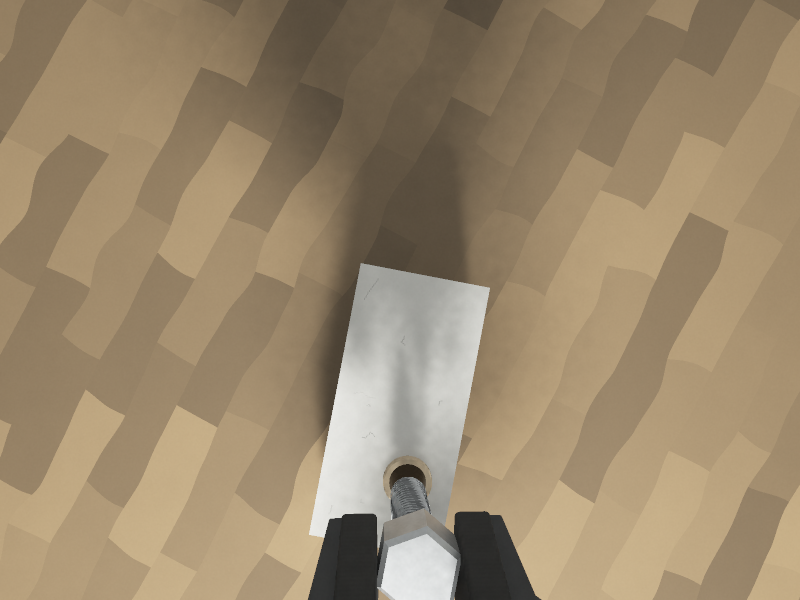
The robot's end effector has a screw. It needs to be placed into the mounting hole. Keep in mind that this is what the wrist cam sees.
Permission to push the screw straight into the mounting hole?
Yes. It's lined up and straight, so guide it straight in.
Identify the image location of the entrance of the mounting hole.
[407, 482]
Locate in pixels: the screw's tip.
[408, 493]
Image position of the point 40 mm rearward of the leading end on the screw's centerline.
[418, 565]
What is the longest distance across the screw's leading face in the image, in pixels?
35 px
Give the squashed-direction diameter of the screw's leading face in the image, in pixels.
34 px
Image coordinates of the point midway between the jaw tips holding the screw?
[415, 548]
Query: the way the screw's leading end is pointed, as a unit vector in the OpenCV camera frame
[-0.02, 0.01, 1.00]
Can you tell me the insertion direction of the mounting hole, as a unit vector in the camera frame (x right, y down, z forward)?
[-0.01, 0.00, 1.00]
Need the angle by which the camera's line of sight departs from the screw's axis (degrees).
19.9 deg
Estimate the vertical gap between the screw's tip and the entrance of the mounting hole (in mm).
9.5 mm
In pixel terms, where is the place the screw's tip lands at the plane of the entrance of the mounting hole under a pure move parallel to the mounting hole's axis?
[406, 482]
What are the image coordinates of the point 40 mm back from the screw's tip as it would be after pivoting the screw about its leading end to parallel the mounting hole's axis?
[416, 565]
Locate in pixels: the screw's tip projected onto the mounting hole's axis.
[409, 494]
